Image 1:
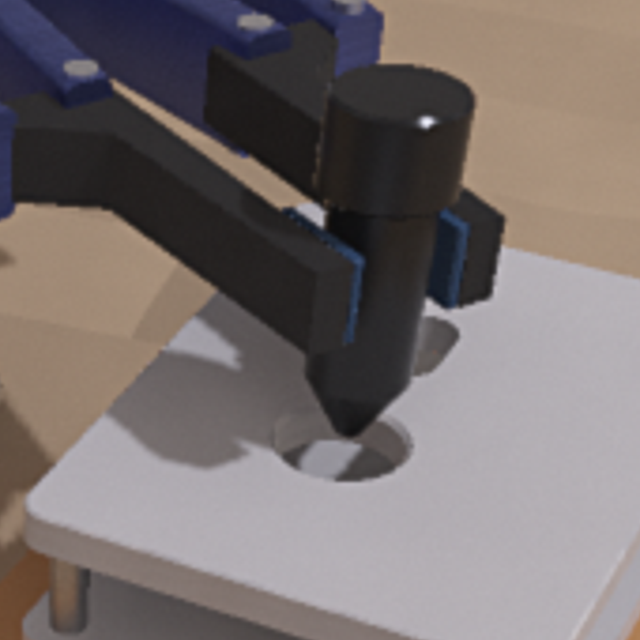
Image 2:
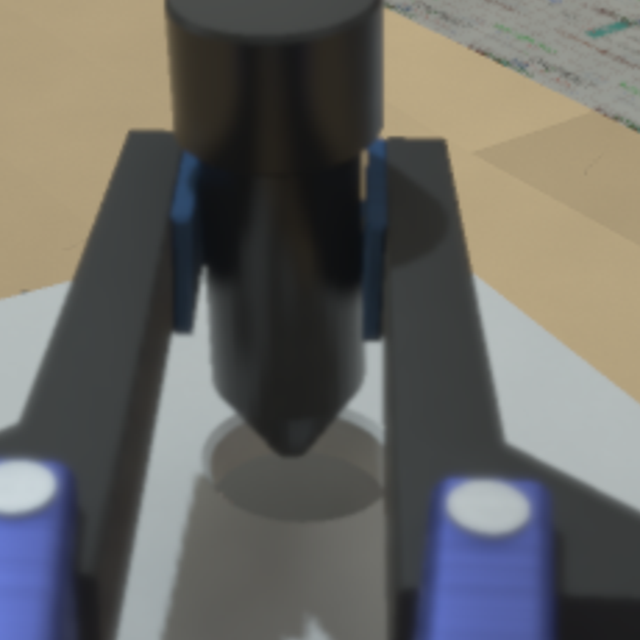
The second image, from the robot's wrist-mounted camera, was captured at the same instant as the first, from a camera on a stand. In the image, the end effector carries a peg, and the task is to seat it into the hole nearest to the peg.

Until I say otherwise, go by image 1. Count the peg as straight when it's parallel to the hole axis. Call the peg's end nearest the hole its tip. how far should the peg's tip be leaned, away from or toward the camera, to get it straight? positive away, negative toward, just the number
+3°
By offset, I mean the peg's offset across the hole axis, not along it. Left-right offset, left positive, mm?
-0.7 mm
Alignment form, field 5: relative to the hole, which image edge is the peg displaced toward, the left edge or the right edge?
Right edge
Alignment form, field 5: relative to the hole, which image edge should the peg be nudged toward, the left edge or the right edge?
Left edge
